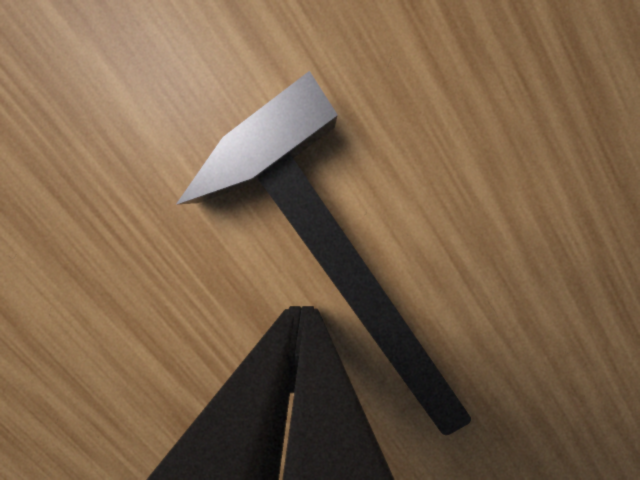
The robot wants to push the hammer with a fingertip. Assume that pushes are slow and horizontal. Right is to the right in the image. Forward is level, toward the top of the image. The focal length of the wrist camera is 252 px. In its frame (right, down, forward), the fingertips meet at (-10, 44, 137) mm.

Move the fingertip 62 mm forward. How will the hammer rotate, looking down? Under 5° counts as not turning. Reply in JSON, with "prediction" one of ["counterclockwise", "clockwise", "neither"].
{"prediction": "counterclockwise"}
